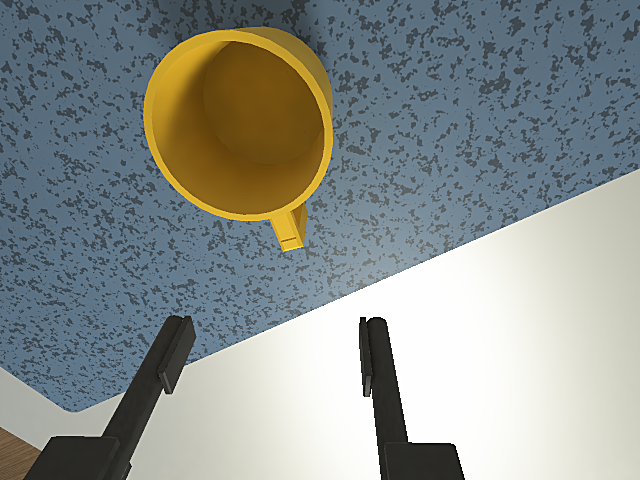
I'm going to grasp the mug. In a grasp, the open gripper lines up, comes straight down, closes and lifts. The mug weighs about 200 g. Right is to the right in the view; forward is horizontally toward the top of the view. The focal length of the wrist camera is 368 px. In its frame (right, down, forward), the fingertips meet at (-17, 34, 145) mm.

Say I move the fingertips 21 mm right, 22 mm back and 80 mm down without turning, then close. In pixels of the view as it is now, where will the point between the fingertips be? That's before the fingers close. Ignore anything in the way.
(329, 259)

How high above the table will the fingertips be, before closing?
47 mm

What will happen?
The fingers miss it, and close on air.

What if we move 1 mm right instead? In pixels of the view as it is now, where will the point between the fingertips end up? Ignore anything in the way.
(279, 326)

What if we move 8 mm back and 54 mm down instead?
(291, 265)

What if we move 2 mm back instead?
(276, 331)

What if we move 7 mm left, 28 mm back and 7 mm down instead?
(266, 360)
